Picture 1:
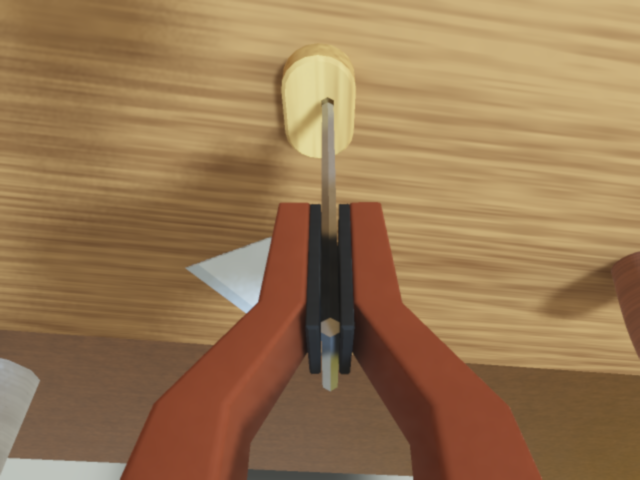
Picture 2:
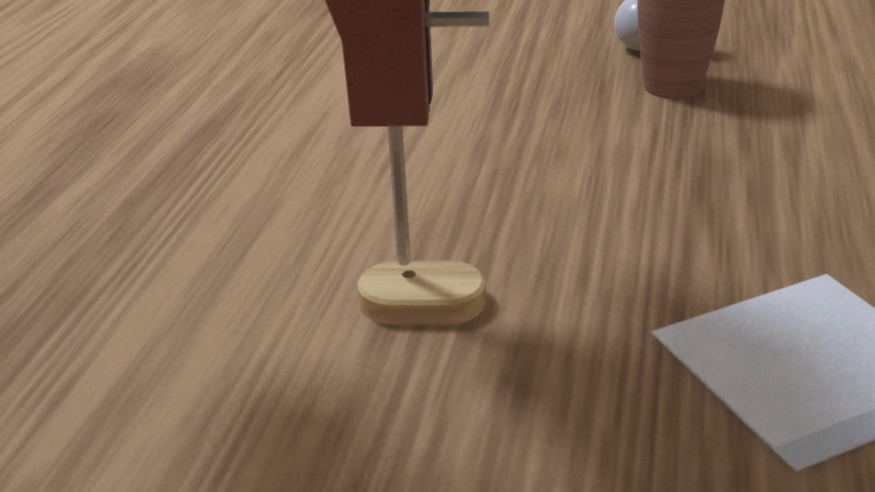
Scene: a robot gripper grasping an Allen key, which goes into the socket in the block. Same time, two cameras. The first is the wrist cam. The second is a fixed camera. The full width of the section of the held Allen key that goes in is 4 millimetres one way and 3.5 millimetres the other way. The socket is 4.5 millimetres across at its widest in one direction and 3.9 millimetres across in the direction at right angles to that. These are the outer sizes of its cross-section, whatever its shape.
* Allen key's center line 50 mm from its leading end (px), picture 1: (329, 238)
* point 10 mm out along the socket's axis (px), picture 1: (327, 123)
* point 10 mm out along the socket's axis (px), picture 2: (407, 245)
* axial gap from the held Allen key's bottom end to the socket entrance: 4.0 mm
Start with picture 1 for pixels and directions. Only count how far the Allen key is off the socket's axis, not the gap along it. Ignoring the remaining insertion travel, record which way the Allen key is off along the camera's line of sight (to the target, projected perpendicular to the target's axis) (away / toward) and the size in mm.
Toward, 1.2 mm
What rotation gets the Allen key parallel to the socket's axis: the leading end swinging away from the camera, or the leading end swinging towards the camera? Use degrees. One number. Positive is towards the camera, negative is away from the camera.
0
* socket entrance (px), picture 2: (408, 274)
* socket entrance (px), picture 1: (327, 103)
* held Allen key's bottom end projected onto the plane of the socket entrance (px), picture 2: (404, 274)
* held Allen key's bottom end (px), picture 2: (404, 262)
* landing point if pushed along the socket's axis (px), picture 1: (327, 100)
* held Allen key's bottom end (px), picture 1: (327, 107)
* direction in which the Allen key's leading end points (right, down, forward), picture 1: [0.00, -0.78, 0.63]
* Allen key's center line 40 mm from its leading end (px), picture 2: (395, 137)
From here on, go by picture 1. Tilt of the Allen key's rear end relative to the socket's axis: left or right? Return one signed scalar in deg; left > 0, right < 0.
-1
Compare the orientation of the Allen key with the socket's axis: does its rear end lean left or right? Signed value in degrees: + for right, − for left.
1
